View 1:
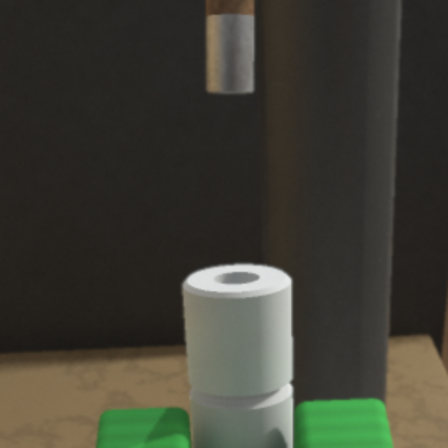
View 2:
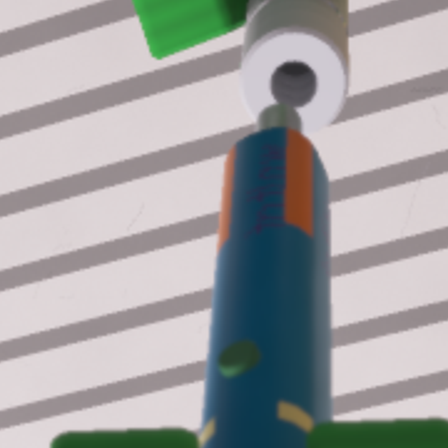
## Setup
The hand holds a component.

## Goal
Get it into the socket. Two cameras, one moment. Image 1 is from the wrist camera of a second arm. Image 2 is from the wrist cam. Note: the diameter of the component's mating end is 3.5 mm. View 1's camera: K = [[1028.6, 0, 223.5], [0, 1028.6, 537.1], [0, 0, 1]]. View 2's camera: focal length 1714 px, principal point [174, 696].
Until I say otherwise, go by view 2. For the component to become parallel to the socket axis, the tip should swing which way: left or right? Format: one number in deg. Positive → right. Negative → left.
+1

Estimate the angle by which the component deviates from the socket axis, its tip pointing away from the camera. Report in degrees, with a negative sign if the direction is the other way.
-8

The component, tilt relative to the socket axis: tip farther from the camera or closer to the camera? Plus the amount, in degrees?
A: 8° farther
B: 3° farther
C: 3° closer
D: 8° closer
D

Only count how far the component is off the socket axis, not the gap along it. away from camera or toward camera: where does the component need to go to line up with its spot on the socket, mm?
away from camera, 2.2 mm

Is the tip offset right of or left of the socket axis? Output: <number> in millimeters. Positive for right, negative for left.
-1.0

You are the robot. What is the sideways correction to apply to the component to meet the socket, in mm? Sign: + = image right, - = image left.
+1.0 mm
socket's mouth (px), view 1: [236, 278]
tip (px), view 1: [230, 92]
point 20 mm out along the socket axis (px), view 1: [226, 15]
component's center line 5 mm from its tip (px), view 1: [230, 19]
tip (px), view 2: [279, 123]
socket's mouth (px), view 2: [293, 84]
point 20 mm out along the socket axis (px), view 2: [288, 179]
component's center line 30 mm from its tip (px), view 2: [270, 360]
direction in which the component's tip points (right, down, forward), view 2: [0.06, -0.73, 0.68]
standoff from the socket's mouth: 14.8 mm
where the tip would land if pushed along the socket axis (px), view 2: [283, 57]
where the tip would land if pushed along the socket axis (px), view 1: [237, 285]

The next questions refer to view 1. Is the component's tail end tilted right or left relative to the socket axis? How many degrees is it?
right, 2°

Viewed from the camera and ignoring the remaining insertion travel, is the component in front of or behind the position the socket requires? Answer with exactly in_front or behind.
in_front

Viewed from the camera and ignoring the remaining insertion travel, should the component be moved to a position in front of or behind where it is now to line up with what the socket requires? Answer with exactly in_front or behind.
behind
